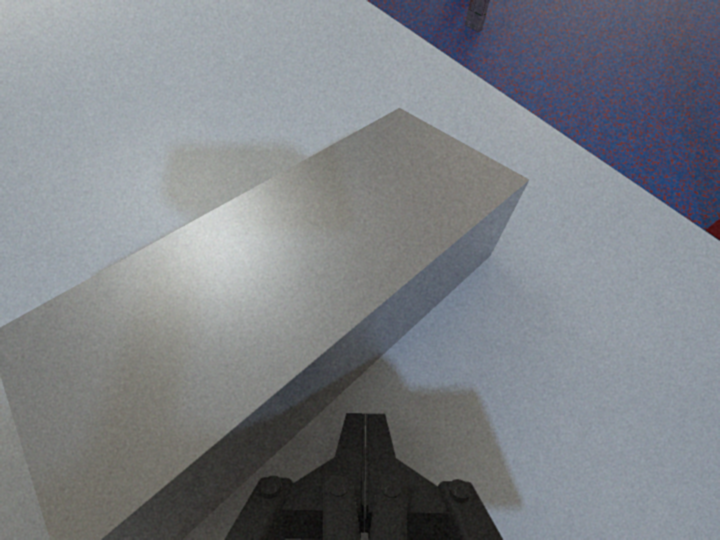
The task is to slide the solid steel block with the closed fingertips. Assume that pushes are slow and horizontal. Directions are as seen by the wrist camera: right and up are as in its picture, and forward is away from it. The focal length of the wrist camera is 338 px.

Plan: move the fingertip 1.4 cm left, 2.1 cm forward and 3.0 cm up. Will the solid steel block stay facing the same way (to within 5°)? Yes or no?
Yes

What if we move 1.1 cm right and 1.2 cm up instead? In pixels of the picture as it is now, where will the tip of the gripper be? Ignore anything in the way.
(402, 386)

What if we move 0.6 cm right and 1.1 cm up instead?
(384, 390)

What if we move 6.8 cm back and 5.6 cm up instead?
(376, 178)
